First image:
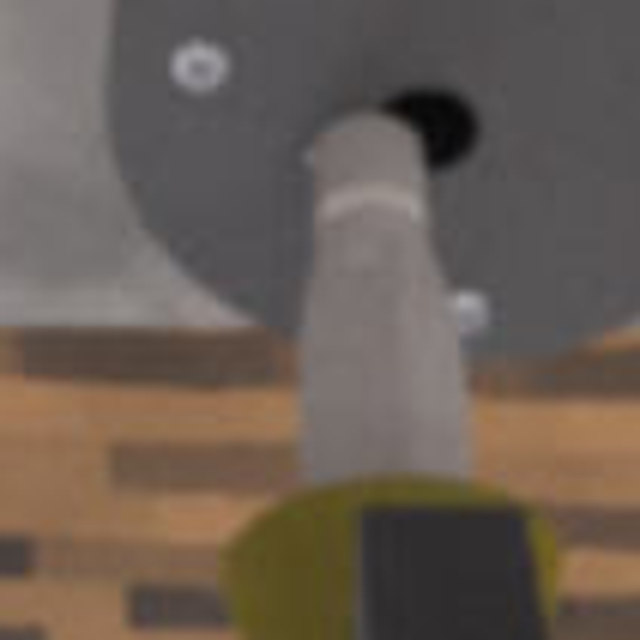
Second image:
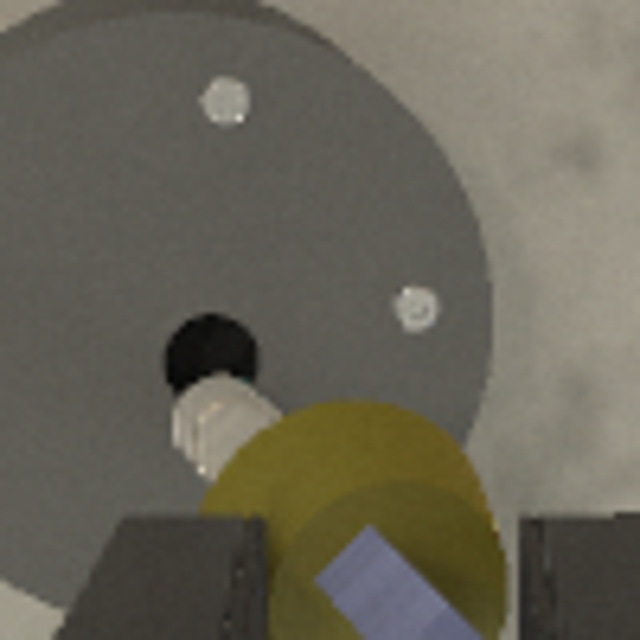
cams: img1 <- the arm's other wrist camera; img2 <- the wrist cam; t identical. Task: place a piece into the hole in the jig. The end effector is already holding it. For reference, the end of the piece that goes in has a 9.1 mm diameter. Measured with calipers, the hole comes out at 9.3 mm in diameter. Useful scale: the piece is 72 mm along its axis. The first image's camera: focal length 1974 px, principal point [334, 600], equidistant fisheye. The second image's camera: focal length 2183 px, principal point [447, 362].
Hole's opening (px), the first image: [425, 130]
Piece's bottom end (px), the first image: [365, 151]
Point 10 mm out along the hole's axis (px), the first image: [433, 201]
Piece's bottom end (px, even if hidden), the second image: [218, 420]
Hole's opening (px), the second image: [211, 361]
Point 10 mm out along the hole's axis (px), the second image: [219, 387]
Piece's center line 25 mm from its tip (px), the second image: [286, 492]
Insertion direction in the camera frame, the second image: [-0.17, -0.24, 0.95]
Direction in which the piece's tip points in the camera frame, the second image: [-0.33, -0.22, 0.92]
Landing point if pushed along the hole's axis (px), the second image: [216, 413]
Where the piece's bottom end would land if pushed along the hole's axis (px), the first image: [364, 133]

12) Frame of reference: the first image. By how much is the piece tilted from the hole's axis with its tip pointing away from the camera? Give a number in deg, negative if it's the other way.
-9

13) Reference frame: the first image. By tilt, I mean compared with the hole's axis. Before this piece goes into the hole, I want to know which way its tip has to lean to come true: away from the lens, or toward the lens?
Away from the lens

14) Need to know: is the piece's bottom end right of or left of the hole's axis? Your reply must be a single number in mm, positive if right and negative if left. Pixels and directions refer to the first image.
-5

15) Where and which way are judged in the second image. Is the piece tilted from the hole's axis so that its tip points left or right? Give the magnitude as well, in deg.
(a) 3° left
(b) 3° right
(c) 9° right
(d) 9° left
d

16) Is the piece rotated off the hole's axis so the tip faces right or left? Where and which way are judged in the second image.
Left
